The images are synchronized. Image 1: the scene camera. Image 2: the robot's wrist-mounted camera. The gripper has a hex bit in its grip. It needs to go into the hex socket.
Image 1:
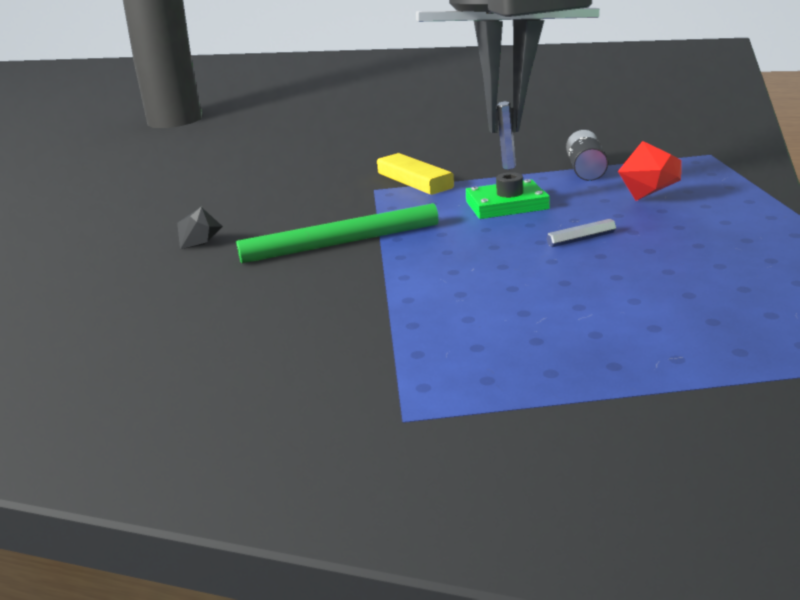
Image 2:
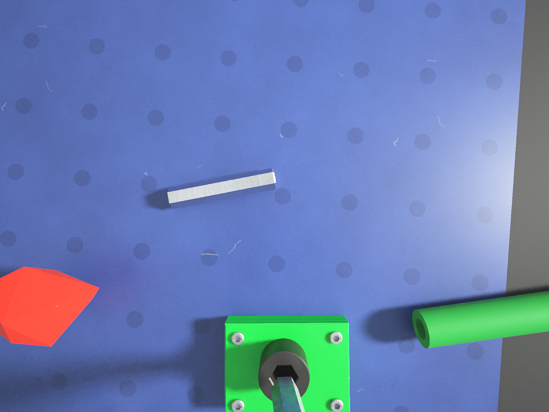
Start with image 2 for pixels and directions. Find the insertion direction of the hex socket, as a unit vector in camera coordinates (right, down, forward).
[0.00, 0.03, 1.00]
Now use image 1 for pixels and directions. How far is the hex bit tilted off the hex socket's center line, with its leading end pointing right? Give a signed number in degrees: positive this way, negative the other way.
+4
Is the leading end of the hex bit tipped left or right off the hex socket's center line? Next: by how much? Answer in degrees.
right, 4°
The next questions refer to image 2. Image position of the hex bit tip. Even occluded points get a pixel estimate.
[284, 388]
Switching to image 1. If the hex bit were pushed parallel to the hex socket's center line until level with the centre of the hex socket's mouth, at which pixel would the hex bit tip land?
[509, 176]
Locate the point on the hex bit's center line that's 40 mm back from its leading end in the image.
[504, 112]
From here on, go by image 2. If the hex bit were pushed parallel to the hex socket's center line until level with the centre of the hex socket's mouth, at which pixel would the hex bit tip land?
[283, 377]
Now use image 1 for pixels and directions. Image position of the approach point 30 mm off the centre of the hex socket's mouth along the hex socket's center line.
[508, 135]
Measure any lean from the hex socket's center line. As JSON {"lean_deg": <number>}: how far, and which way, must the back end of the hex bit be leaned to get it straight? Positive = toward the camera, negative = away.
{"lean_deg": -6}
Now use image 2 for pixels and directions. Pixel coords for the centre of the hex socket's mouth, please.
[284, 378]
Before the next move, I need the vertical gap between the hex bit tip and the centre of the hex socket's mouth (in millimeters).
6.9 mm
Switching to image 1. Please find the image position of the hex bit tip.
[509, 167]
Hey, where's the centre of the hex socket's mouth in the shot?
[509, 176]
